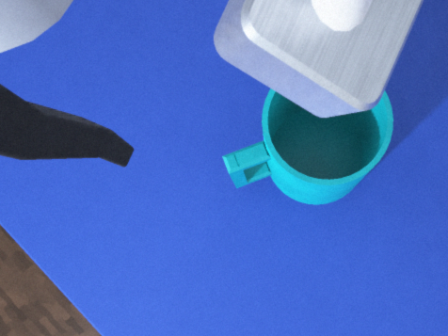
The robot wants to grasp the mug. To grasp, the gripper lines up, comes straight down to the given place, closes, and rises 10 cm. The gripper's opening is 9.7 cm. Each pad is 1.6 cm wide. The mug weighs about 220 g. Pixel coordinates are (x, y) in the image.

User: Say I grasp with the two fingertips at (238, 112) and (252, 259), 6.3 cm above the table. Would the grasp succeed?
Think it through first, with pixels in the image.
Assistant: Way in: clear.
The fingers overlap it by 1.6 cm from their tips.
Width at the pads: 1.8 cm
Once gripped, the pads press on it head-on.
Weight: about 220 g
Center of mass: (312, 145), 5.1 cm horizontally from the middle of where it's gripped
The pads can hold that.
Answer: Yes
